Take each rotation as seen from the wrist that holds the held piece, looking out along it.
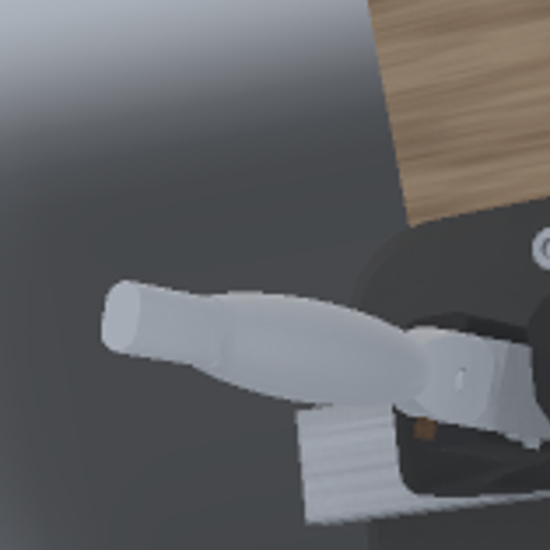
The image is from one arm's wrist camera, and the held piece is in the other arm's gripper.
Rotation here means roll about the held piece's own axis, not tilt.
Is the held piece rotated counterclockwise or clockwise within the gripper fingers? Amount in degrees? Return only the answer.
Counterclockwise, 17 degrees
